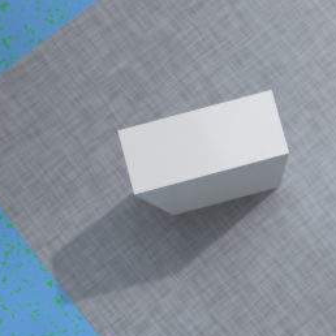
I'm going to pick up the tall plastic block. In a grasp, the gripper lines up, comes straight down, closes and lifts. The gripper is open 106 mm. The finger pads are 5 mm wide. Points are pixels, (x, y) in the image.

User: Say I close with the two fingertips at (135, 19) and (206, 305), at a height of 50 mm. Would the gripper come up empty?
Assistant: No
